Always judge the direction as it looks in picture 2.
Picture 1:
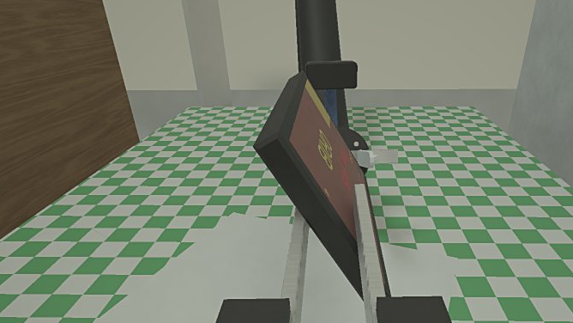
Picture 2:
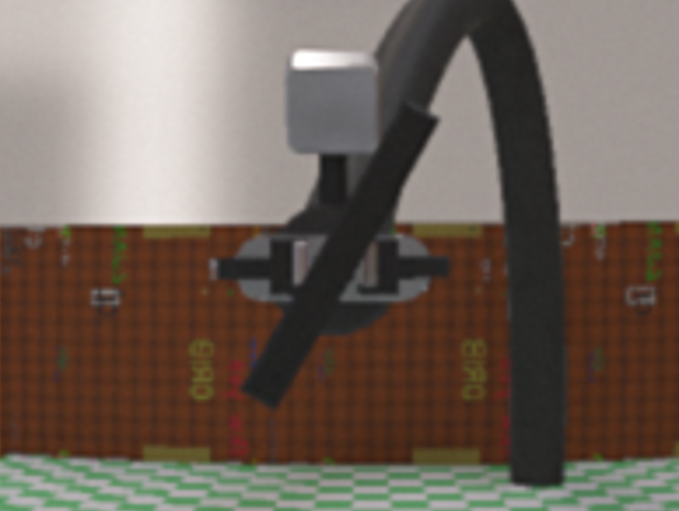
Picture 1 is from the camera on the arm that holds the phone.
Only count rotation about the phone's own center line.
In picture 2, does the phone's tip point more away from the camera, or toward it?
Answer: toward
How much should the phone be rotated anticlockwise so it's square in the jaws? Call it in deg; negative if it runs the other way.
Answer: 30
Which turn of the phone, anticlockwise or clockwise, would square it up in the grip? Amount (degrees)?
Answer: anticlockwise, 30°
